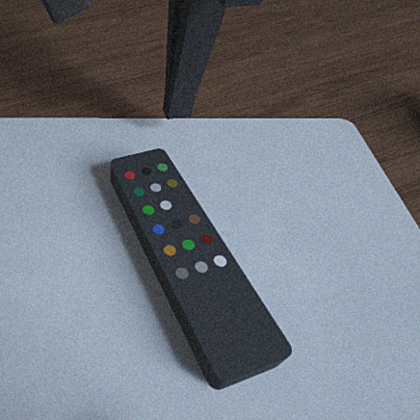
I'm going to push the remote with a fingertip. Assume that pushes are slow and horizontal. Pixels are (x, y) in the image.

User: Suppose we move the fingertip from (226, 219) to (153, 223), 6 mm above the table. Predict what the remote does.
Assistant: It slides, and turns counterclockwise by about 25° (seen from above).
